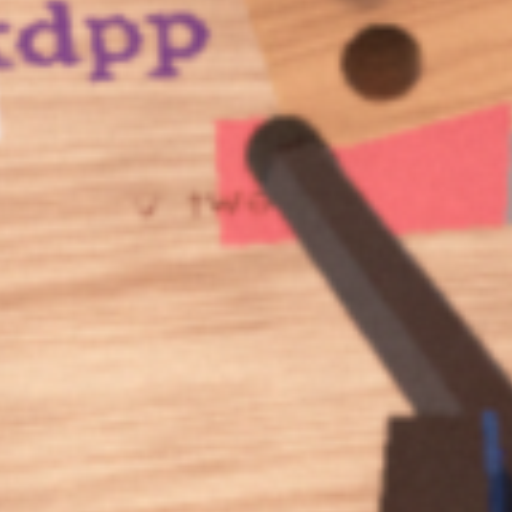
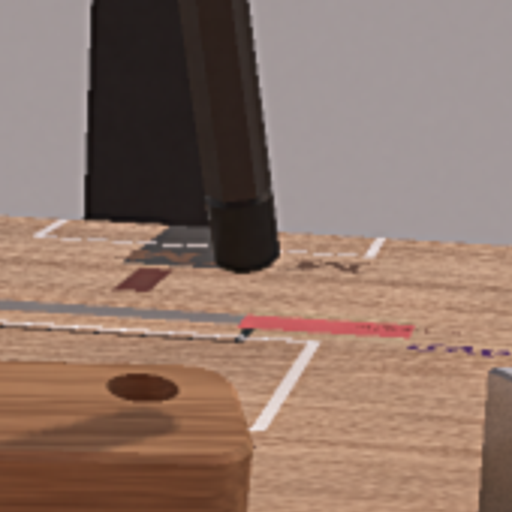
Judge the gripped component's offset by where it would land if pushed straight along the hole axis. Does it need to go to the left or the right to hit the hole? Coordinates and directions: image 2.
left
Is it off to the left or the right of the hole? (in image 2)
right
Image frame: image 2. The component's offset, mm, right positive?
14.6 mm
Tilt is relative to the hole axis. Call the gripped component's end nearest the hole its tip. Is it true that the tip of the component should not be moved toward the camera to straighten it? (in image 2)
No
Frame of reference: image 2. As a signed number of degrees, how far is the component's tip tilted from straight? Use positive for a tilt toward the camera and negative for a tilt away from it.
-3°
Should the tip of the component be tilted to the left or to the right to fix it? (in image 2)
The tip should be tilted to the left.
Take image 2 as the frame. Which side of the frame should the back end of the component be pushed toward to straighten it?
Right
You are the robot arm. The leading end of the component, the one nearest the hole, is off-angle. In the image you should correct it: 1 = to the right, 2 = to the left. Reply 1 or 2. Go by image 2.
2
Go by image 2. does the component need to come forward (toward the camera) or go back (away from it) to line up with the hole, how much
forward, 1.3 mm
